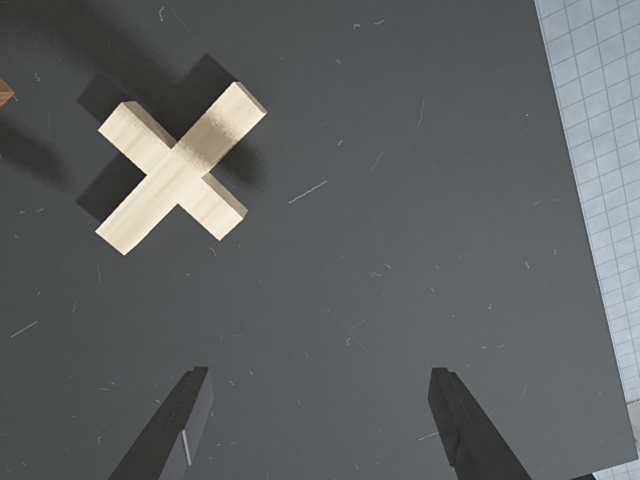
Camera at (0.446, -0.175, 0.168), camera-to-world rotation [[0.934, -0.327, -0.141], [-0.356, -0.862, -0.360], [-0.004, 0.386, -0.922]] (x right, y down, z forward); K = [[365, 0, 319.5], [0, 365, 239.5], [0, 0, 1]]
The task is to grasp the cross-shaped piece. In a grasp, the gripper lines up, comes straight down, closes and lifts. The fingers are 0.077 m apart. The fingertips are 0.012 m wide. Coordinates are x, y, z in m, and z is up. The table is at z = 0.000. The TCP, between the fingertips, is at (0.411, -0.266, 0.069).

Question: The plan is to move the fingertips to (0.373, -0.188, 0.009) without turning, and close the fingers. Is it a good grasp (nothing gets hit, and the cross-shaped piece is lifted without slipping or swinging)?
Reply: Yes

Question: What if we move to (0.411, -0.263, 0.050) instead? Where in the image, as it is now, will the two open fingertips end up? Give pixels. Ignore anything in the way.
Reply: (222, 343) and (415, 344)

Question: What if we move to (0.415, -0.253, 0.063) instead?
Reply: (208, 342) and (424, 342)
